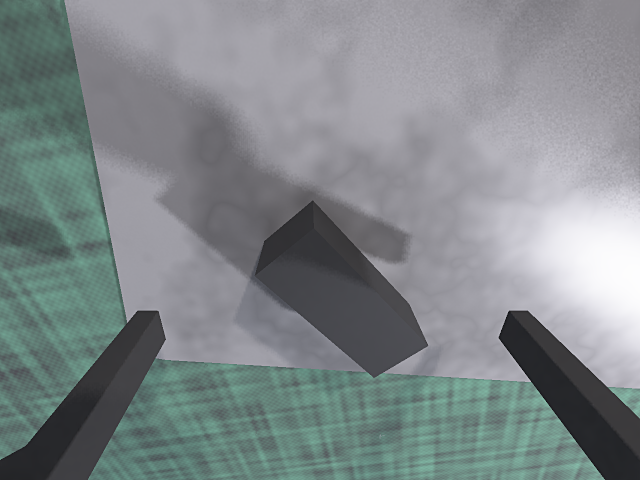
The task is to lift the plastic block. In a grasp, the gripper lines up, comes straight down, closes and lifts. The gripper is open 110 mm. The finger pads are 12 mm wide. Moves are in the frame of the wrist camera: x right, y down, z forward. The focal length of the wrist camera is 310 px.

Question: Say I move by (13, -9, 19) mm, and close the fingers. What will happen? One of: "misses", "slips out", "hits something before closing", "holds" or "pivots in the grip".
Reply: holds

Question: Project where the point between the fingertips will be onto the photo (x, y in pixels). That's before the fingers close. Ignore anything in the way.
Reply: (368, 287)
